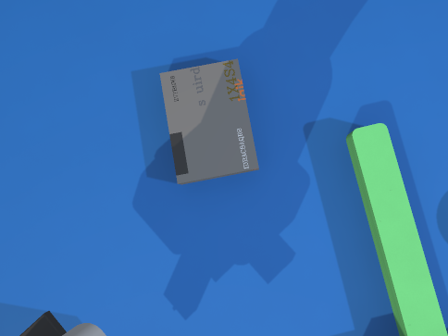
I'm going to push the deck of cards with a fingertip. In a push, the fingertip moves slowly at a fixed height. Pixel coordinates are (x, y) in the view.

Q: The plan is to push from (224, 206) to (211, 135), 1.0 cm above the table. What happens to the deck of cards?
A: It slides along with almost no turn.
